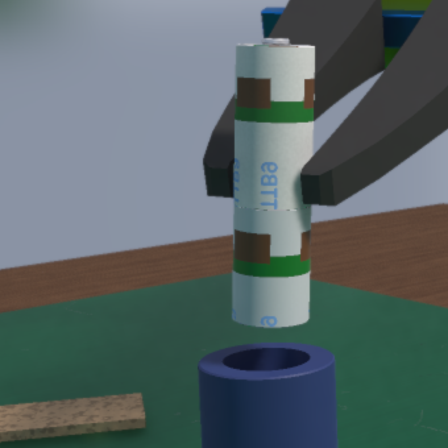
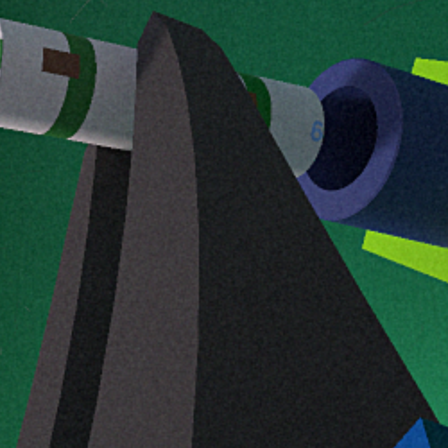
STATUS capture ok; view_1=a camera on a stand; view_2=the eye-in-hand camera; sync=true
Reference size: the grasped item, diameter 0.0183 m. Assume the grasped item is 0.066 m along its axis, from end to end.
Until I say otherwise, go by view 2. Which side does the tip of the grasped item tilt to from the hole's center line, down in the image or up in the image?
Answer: Up

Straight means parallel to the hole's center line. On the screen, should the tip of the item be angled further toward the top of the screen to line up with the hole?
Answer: No

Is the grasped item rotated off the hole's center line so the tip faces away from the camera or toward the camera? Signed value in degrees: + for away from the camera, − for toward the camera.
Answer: -1.6

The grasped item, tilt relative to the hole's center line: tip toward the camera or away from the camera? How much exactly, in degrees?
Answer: 1.6 deg toward

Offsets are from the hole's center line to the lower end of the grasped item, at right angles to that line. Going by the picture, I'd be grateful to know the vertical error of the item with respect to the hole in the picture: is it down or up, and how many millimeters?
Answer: Down, 1.3 mm

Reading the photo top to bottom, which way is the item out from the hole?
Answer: Toward the bottom

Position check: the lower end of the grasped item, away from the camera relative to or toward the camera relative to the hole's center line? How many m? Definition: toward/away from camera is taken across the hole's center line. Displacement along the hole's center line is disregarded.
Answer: 0.0006 m away
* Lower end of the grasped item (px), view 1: (270, 319)
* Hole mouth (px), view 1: (266, 359)
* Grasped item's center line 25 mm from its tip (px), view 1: (272, 215)
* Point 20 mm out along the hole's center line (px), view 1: (263, 277)
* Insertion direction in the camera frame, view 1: [0.03, 0.99, 0.12]
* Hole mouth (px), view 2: (338, 138)
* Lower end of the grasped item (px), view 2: (295, 133)
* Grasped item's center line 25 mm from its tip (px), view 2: (183, 110)
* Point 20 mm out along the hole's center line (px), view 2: (256, 115)
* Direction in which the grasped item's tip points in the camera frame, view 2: [0.92, 0.18, 0.36]
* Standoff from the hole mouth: 0.0098 m
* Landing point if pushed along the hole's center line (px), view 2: (334, 143)
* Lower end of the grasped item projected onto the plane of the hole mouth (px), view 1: (272, 359)

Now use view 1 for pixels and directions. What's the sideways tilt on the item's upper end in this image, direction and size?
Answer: Right, 3.3°

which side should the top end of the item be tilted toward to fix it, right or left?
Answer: left
